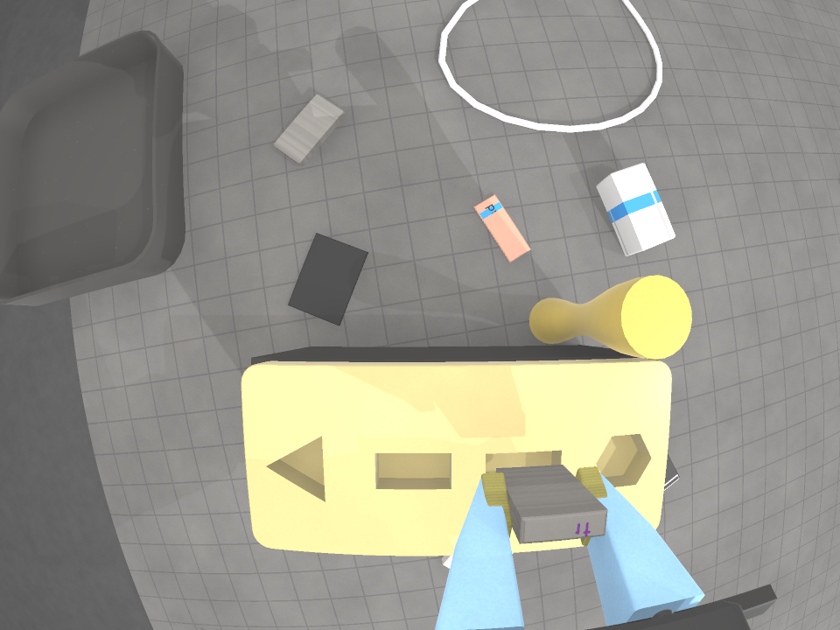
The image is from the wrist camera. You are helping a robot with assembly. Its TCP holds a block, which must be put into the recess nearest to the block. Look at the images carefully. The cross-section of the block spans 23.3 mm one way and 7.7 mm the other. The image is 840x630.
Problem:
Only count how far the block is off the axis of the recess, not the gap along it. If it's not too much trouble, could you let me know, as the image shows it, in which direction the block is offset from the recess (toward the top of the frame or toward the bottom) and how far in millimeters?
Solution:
Toward the top of the frame, 1 mm
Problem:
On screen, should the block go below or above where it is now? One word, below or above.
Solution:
below
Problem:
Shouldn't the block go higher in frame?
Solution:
No
